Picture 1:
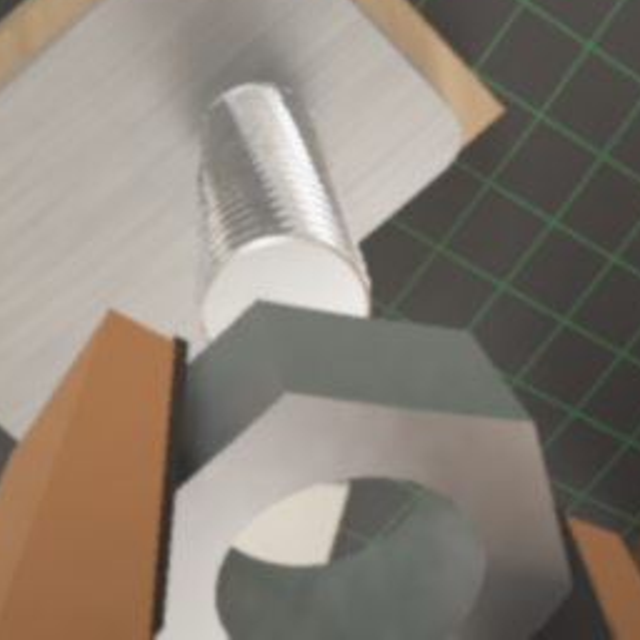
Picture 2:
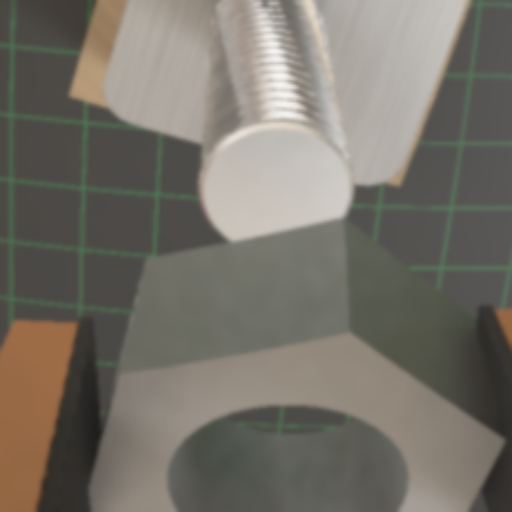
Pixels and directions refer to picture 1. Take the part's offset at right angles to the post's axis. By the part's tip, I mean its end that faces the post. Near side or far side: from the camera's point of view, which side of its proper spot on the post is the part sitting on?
Near side
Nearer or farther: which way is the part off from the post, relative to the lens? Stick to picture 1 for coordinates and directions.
Nearer
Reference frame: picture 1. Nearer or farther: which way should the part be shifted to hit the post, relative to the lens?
Farther
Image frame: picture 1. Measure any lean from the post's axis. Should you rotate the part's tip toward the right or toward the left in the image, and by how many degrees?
Toward the right, 5°
